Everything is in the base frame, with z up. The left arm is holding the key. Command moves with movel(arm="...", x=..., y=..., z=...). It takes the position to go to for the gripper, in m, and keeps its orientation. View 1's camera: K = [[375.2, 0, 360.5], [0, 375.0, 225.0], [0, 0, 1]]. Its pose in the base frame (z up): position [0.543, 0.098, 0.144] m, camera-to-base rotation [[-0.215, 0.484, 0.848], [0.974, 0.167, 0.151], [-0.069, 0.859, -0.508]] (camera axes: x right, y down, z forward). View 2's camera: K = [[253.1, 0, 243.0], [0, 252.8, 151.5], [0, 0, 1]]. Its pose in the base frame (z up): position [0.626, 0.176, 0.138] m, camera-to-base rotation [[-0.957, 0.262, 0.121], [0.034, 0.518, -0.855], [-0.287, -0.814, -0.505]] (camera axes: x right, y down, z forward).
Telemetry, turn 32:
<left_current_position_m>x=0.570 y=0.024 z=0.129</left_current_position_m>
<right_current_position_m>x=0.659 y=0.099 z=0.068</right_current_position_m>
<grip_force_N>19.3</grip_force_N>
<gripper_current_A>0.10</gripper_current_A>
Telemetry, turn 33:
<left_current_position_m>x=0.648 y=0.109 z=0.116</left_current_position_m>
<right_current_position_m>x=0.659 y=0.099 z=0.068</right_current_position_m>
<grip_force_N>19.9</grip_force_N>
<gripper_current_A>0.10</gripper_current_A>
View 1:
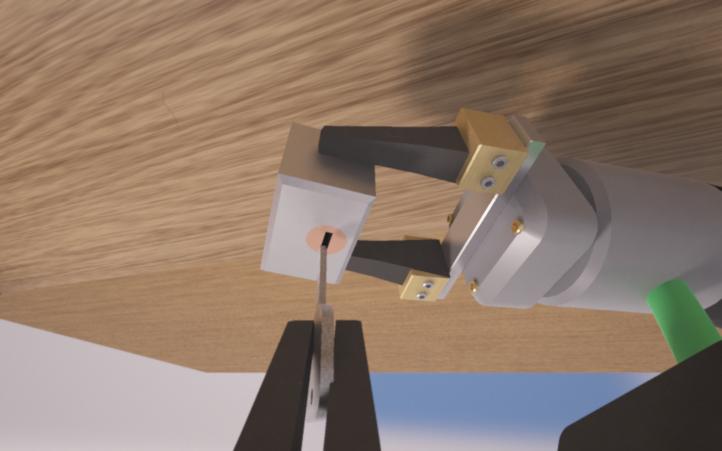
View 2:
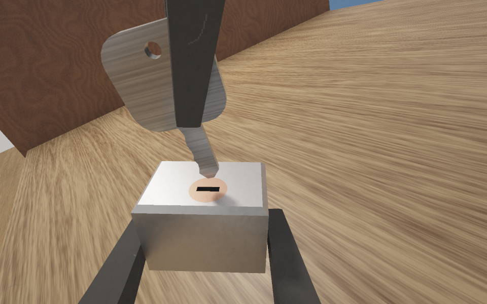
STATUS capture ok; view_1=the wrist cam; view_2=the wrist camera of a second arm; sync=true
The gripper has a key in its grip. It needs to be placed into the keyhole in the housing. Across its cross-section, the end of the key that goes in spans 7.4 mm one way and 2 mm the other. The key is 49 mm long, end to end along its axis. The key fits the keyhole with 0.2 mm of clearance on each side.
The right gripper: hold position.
movel(arm="right", x=0.659, y=0.099, z=0.068)

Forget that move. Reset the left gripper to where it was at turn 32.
movel(arm="left", x=0.570, y=0.024, z=0.129)
